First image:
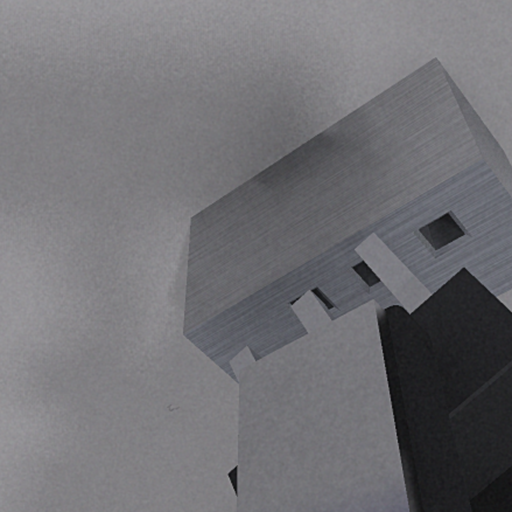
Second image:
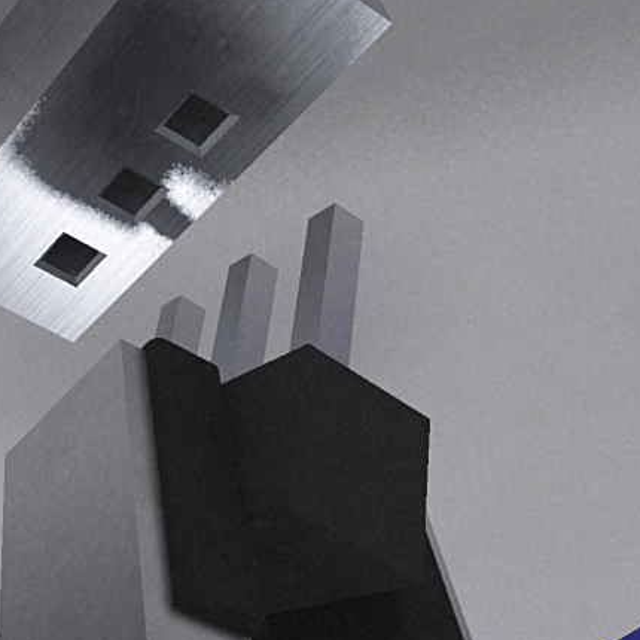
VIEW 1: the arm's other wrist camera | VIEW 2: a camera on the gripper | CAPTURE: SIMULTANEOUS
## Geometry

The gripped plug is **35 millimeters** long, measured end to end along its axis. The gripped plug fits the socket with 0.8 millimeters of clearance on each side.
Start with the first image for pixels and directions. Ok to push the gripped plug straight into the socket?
No. Swing the gripped plug's back end 19° left and 4° to the far side, pivoting on its leading end. Move the gripped plug 10.6 mm right and 6.3 mm to the far side. Then push it straight in.
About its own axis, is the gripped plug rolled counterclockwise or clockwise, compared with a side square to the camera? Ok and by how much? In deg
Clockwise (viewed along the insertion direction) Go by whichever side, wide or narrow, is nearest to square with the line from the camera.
Counterclockwise, 10°
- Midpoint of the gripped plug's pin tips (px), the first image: (307, 304)
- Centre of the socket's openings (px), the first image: (375, 272)
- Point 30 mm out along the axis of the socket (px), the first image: (408, 426)
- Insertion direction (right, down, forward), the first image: [0.03, -0.58, 0.82]
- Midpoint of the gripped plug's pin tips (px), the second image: (253, 267)
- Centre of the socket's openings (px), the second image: (130, 195)
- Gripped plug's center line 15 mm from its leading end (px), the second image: (231, 388)
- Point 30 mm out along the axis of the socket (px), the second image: (146, 391)
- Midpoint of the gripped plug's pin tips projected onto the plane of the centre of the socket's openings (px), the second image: (238, 199)
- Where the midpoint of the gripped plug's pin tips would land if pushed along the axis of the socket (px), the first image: (301, 252)
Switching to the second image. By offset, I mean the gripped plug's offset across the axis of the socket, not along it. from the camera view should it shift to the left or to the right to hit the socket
to the left
